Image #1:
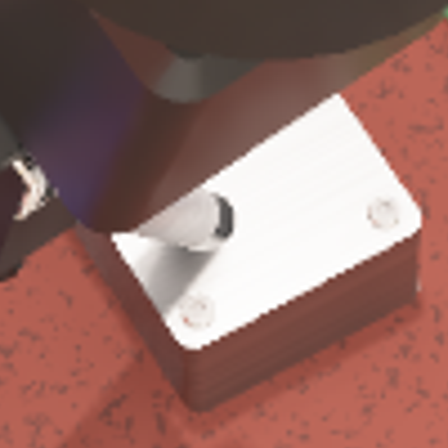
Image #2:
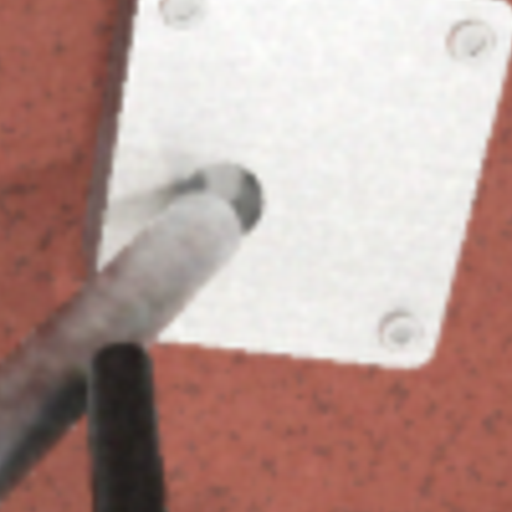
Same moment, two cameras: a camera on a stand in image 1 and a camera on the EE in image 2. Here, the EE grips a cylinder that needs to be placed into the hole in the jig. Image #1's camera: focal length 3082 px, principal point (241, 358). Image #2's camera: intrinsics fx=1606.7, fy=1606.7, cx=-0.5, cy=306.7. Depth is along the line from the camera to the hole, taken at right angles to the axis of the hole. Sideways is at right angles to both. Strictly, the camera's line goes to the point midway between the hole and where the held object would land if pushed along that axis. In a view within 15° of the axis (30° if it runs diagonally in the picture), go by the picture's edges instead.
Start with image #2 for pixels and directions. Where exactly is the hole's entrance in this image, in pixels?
(221, 203)

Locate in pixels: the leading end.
(203, 229)

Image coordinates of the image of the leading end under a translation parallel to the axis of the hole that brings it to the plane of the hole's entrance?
(198, 210)

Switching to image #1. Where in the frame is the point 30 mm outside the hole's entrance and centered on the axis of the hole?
(195, 134)

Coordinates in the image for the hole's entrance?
(202, 220)

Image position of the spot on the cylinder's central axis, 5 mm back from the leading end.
(179, 212)

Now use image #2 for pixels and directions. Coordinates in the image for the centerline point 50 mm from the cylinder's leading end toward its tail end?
(17, 413)

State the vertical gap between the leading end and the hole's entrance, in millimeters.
6.9 mm

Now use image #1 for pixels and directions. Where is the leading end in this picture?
(190, 215)

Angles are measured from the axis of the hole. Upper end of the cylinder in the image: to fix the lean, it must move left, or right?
right

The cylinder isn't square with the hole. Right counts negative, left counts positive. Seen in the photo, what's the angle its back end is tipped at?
22°

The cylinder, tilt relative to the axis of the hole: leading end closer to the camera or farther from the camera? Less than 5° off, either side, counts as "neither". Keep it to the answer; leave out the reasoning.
farther

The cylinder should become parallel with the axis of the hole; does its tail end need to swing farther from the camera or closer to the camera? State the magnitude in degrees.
farther, 20°

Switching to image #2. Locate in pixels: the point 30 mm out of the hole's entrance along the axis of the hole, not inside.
(253, 293)

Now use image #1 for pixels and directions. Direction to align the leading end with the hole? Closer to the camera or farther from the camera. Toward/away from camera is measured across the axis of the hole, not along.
farther

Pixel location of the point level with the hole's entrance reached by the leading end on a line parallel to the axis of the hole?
(192, 234)

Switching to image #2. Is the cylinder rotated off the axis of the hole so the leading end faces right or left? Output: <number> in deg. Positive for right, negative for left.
29

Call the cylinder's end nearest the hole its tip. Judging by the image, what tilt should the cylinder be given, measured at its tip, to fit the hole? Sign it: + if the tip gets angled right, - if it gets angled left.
-29°
